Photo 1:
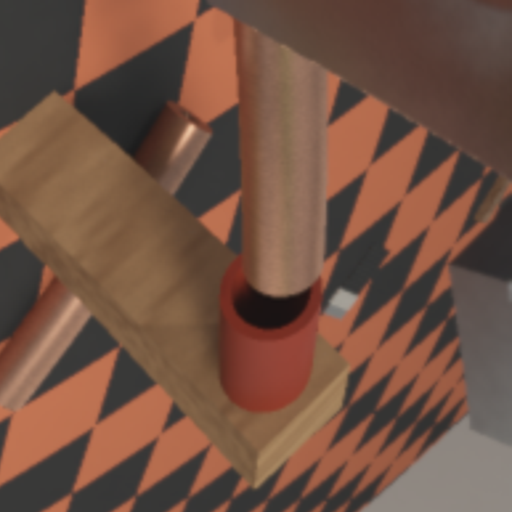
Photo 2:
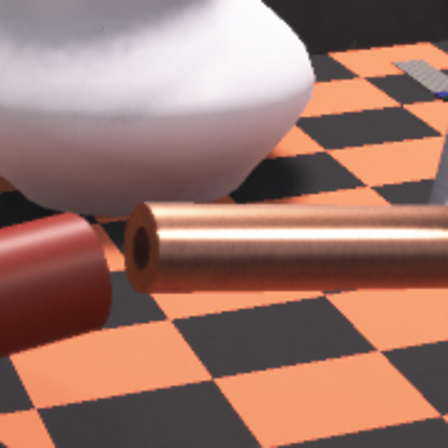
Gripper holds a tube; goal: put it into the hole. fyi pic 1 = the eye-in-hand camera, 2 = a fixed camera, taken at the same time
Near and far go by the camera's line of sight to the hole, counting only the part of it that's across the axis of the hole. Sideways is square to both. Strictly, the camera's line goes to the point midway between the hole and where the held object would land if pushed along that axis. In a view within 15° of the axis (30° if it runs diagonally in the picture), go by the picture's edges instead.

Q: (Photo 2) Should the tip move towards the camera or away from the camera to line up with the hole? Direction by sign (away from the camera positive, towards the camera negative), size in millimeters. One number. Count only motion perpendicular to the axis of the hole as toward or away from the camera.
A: 1.3
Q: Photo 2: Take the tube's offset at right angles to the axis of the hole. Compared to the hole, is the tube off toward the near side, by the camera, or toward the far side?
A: Toward the near side, 1.3 mm.
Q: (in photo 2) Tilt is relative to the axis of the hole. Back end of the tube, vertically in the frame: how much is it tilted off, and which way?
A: 13°, down
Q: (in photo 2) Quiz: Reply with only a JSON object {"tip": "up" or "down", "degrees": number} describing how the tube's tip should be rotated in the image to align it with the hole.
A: {"tip": "down", "degrees": 13}
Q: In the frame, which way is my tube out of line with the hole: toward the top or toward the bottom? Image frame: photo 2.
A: top
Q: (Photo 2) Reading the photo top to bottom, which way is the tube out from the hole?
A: Toward the top
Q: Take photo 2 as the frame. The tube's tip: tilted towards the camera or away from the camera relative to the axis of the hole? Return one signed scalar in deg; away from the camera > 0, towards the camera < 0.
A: 5
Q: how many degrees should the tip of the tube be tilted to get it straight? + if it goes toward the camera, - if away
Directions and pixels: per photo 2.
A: +5°
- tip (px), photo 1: (283,262)
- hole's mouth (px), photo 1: (271,290)
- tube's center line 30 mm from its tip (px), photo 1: (283,102)
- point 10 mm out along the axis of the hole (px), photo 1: (273,257)
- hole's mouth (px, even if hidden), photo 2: (80,272)
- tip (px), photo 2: (141,248)
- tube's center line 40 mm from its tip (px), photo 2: (390,247)
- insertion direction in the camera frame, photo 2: [-0.75, 0.17, -0.63]
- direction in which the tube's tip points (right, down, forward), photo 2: [-0.84, -0.04, -0.54]
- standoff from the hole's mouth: 9.2 mm
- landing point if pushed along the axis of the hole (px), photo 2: (82,263)
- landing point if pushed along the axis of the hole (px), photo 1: (281,293)
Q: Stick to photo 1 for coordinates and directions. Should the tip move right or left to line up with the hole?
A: left
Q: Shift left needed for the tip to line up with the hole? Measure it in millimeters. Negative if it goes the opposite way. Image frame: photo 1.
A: 1.6
